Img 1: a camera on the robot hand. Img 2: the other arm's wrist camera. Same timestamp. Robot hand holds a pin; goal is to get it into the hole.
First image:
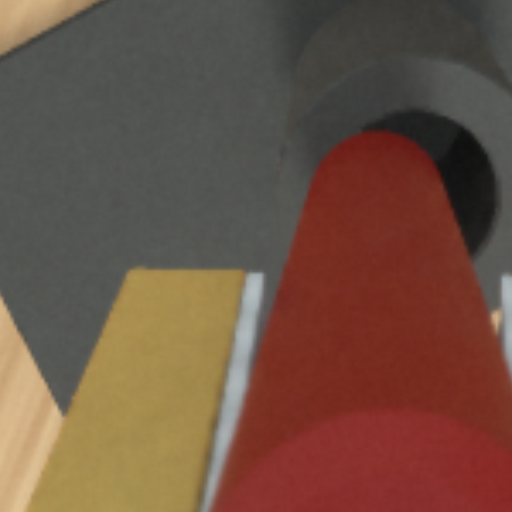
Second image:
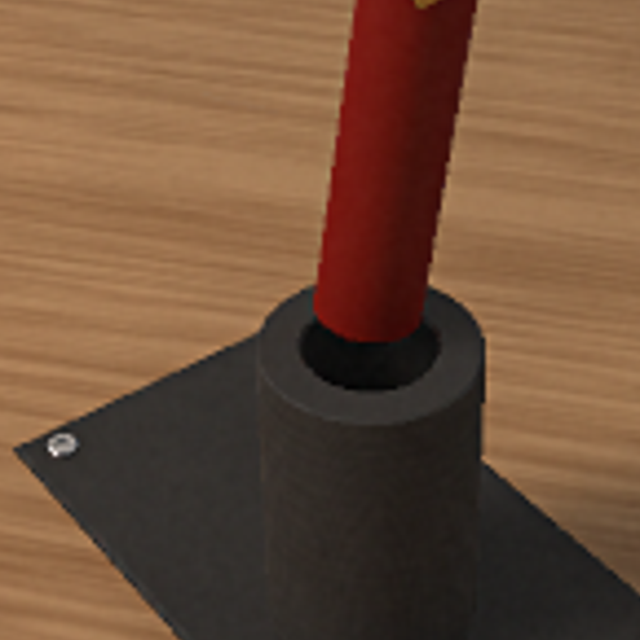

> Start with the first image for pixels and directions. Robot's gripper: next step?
Swing the pin's rear end 8 degrees further from the camera, pivoting on its tip. Move the pin 3.9 mm to the right. Then slide it straight in.

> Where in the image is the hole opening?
(414, 197)

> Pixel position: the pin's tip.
(376, 200)

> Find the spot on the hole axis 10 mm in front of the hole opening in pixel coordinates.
(420, 229)

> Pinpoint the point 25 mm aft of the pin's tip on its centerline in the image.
(377, 250)

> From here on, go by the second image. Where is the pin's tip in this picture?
(365, 318)

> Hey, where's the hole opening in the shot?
(370, 344)

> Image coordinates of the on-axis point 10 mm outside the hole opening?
(369, 280)

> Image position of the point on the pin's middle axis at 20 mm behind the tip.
(386, 185)

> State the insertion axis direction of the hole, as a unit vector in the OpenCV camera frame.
[0.05, 0.81, 0.58]

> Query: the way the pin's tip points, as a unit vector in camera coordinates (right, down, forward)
[-0.08, 0.83, 0.55]

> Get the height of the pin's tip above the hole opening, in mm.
0.9 mm

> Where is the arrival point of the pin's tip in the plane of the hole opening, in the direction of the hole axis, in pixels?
(366, 323)

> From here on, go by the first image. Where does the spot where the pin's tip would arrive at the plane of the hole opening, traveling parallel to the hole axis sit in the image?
(375, 197)
